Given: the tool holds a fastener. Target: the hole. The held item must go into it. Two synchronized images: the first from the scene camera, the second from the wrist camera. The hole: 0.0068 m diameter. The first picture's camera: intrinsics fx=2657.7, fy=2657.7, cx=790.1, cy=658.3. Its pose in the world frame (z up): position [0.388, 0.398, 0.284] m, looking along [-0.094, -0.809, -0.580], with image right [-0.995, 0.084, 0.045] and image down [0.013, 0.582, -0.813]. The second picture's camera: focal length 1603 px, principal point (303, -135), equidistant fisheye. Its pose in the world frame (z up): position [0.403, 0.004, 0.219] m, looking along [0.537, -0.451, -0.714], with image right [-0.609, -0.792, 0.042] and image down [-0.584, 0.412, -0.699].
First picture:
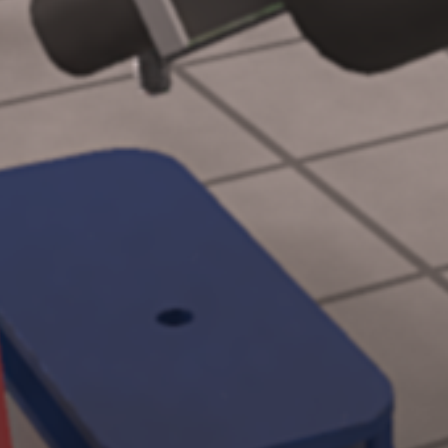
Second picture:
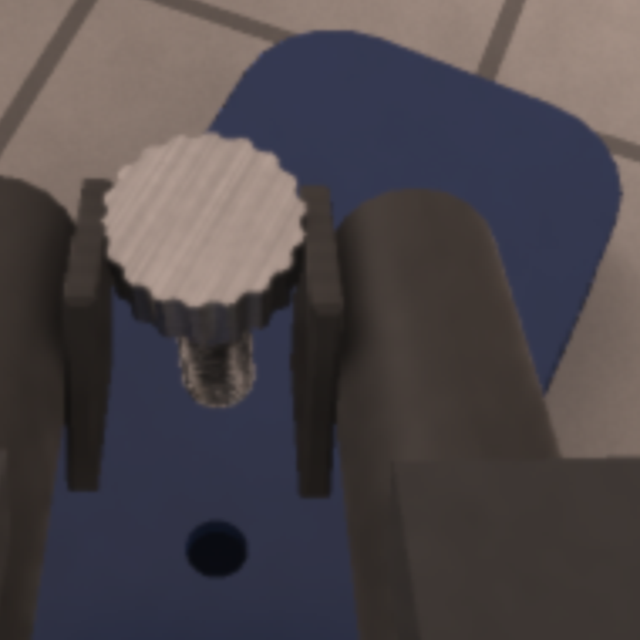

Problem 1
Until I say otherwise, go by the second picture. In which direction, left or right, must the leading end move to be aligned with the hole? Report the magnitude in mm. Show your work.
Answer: Leading end at (218, 378), hole at (216, 549)
Gap along the axis ≈ 43.6 mm
Pushed straight in, it lands at (219, 553)
Its miss has a component of 3.2 px right
Scale that way ≈ 9.39 px/mm
Offset = 3.2 / 9.39 = 0.3 mm
Answer: Left, 0.3 mm
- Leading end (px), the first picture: (155, 88)
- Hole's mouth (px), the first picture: (174, 317)
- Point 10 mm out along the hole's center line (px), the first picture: (169, 267)
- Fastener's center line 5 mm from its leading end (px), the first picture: (151, 61)
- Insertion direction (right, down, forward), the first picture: [-0.04, 0.81, 0.58]
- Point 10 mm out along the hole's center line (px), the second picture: (216, 516)
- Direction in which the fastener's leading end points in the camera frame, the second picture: [0.00, 0.69, 0.72]
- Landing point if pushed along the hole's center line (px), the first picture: (178, 317)
